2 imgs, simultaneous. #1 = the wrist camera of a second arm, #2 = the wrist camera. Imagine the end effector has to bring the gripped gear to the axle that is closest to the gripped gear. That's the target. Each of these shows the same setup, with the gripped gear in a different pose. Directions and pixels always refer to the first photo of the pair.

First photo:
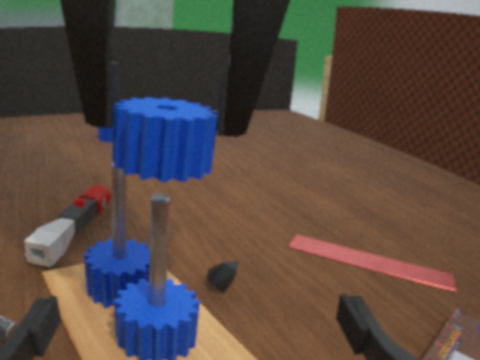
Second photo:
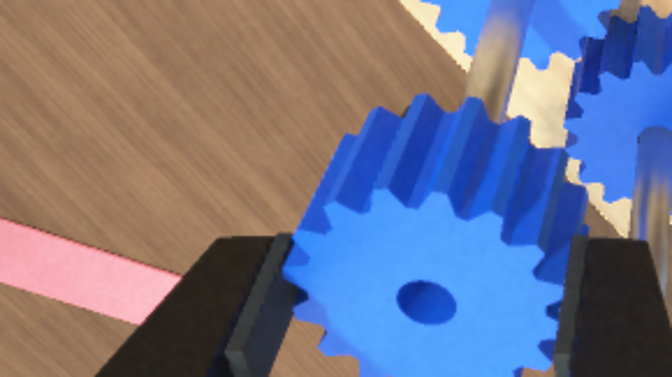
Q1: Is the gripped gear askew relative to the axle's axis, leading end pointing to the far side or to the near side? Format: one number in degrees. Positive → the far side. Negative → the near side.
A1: 1

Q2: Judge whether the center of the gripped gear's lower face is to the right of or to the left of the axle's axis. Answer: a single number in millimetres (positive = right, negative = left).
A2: 0

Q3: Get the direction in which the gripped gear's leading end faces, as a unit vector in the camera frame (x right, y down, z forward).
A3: [-0.10, 0.93, 0.35]

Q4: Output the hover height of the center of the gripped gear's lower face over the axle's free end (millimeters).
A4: 12

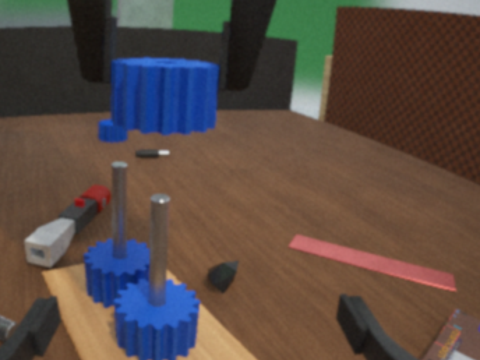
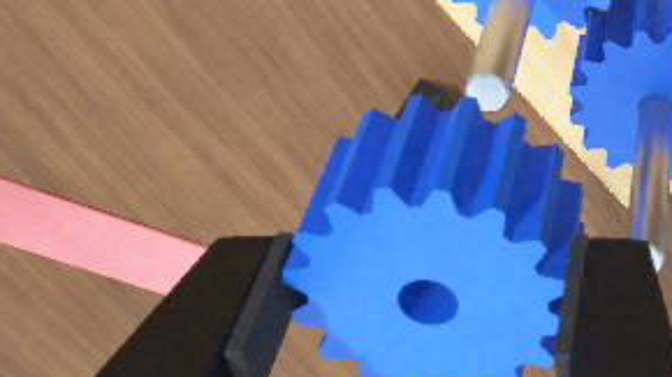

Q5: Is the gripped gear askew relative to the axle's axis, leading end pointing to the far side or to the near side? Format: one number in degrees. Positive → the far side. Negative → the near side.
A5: 1

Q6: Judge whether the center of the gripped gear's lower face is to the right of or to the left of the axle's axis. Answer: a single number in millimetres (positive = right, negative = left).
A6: 0

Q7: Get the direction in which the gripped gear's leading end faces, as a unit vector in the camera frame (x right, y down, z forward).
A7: [-0.06, 0.93, 0.35]

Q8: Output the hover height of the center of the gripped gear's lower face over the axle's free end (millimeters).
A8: 27

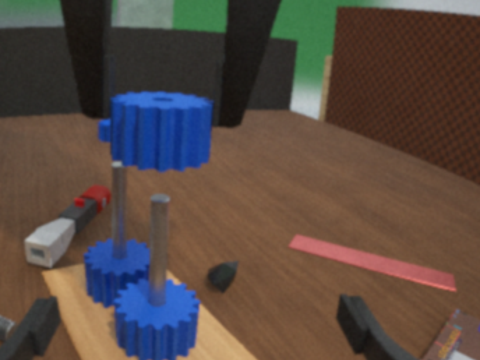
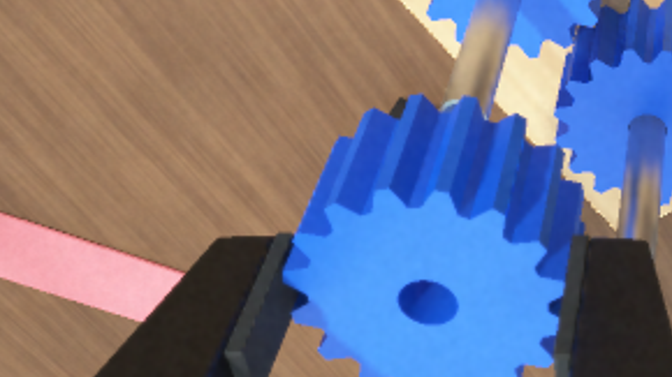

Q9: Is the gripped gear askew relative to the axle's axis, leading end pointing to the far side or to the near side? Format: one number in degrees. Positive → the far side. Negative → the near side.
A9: 0

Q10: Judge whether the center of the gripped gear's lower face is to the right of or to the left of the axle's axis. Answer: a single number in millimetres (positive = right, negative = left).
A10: -1

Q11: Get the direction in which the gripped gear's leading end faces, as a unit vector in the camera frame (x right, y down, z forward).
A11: [-0.06, 0.94, 0.34]

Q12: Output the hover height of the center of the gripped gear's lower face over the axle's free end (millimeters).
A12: 14
